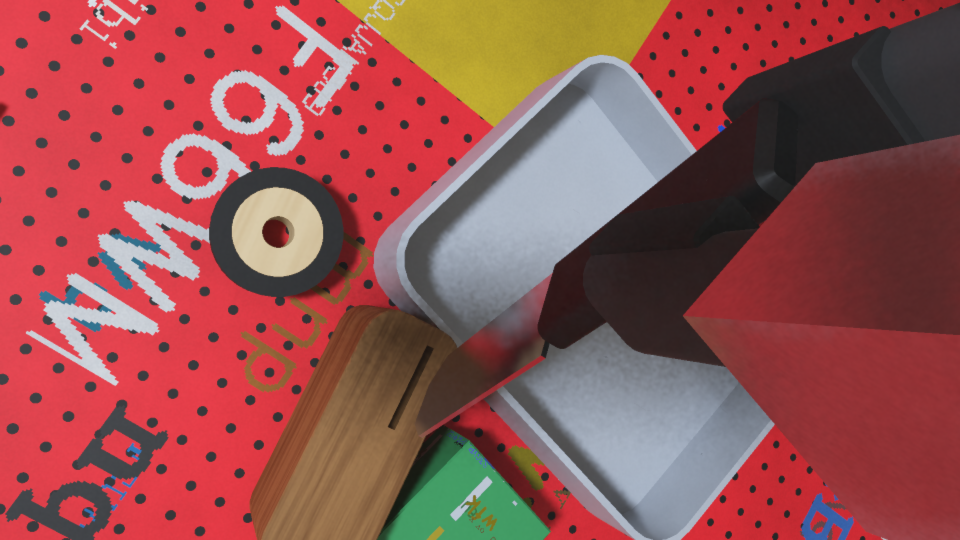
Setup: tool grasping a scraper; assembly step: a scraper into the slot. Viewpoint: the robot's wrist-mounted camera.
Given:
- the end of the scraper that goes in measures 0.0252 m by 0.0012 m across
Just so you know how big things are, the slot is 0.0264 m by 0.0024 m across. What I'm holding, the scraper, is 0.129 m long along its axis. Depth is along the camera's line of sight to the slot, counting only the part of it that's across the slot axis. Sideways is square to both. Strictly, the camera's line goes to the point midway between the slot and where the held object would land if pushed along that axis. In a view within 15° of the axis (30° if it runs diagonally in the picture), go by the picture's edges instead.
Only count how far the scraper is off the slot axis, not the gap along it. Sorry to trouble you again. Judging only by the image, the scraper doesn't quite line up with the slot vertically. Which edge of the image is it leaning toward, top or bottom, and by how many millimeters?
Bottom, 3 mm

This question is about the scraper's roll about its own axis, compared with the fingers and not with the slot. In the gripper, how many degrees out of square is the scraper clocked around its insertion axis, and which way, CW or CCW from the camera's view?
18° CCW

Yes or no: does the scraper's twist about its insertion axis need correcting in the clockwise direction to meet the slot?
No

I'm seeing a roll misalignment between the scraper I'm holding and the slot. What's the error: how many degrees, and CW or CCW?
3° CW

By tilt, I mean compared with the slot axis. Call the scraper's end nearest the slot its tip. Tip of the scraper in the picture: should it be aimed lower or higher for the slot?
higher

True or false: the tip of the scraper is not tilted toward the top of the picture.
True
